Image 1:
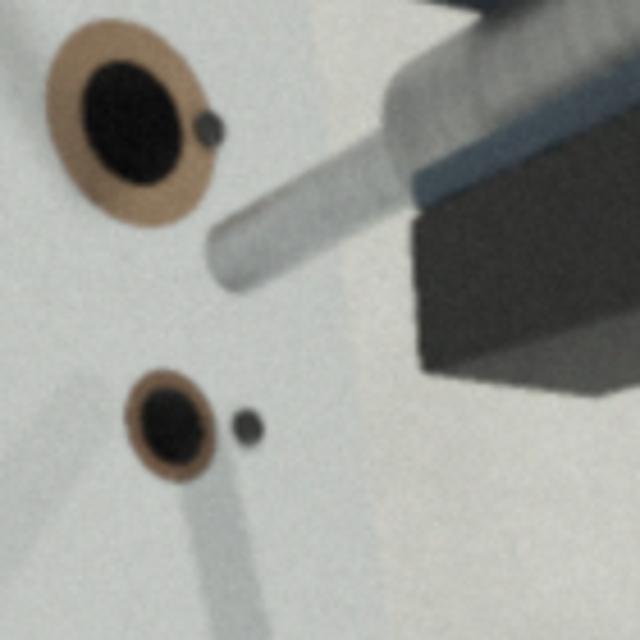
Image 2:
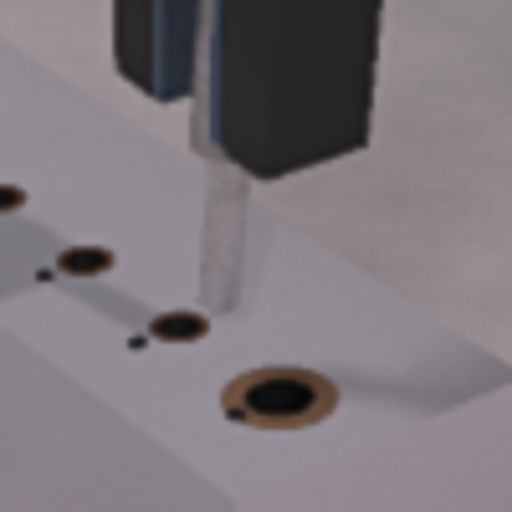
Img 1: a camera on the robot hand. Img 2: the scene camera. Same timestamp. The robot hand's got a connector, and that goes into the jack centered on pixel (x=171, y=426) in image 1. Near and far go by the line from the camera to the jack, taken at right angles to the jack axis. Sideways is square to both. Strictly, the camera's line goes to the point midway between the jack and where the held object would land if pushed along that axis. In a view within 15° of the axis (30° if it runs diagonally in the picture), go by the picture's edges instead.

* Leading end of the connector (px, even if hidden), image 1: (229, 261)
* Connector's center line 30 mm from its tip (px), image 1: (620, 40)
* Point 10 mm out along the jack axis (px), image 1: (288, 374)
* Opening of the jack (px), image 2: (179, 327)
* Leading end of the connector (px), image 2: (219, 307)
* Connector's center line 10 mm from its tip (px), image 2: (226, 217)
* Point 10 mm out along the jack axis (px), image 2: (180, 240)
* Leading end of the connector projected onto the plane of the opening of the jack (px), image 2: (217, 359)
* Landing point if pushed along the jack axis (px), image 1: (161, 295)

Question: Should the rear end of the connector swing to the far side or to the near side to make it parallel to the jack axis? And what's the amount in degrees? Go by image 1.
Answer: Far side, 2°

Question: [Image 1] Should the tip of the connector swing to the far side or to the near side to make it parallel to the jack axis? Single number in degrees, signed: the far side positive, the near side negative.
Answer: -2

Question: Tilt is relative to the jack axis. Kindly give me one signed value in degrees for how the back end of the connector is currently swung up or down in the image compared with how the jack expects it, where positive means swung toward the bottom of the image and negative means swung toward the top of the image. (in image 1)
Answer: -2°

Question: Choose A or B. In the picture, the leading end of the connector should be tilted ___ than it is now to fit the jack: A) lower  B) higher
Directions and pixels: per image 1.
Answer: B
